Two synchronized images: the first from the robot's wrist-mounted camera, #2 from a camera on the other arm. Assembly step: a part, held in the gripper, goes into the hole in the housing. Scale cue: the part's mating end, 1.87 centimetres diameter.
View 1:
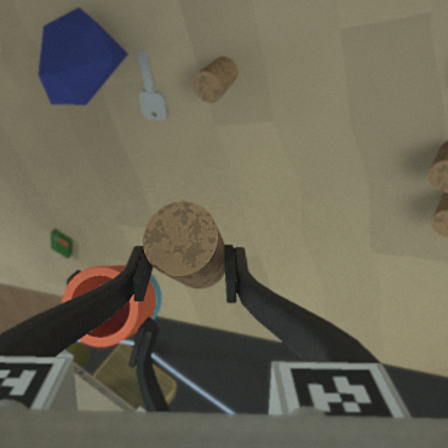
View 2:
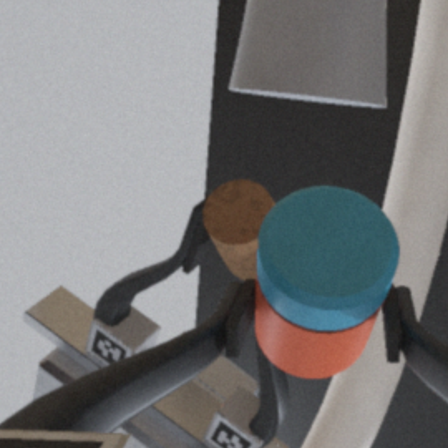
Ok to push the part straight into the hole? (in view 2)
Not yet. Tilt the part's back end 12 degrees left and 9 degrees closer to the camera, pivoting on its leading end. Move the part 19.0 mm right and 29.2 mm closer to the camera. Then slide it straight in.
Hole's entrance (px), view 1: [99, 306]
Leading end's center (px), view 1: [200, 260]
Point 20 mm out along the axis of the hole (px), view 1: [76, 313]
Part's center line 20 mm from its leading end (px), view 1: [183, 242]
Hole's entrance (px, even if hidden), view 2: [312, 324]
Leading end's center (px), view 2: [237, 211]
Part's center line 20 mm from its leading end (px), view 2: [255, 242]
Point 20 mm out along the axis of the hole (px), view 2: [305, 356]
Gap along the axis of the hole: 2.4 mm
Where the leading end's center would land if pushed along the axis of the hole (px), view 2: [237, 206]
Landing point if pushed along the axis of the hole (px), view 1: [201, 260]
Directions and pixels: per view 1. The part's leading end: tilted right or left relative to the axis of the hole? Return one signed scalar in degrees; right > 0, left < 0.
6
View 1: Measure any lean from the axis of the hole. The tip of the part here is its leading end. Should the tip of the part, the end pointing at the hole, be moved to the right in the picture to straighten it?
No
